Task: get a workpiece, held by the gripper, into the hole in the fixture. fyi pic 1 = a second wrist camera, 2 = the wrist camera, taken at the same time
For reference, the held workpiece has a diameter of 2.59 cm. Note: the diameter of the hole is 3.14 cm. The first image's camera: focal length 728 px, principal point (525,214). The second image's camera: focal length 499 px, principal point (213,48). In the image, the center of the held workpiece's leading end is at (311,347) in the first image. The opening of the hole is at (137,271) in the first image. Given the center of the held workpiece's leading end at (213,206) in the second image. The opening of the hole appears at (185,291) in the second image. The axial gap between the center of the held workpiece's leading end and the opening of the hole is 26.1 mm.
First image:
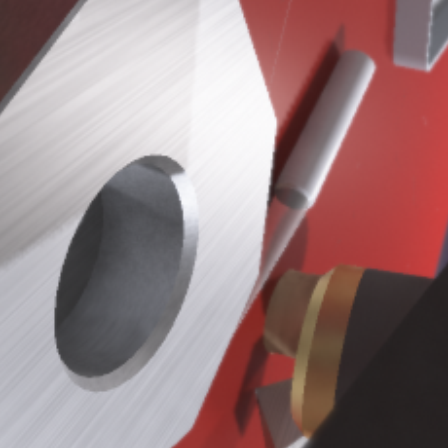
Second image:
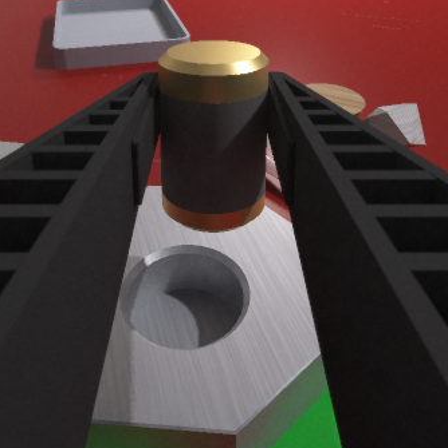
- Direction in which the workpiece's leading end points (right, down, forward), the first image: [-0.98, -0.16, -0.09]
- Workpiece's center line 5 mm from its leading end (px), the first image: (345,351)
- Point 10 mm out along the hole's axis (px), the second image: (184,262)
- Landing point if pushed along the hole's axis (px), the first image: (144,311)
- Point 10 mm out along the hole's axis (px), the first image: (204,285)
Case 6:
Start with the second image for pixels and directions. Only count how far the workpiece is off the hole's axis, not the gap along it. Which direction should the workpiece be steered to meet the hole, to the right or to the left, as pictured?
It should be steered to the left.
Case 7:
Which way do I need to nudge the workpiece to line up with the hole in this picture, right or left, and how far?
Left, 7 mm
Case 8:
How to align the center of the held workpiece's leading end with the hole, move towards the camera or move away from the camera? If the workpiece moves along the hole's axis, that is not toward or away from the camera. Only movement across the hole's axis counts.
Towards
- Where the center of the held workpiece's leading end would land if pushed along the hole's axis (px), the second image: (212,285)
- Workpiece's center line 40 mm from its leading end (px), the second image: (213,54)
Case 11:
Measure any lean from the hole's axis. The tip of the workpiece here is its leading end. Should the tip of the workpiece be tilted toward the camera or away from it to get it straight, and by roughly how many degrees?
Away from the camera, 7°
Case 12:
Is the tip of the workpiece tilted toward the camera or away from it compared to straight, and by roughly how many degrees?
Toward the camera, 7°
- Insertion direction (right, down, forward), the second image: [-0.01, 0.94, 0.35]
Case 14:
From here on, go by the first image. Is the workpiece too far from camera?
Yes
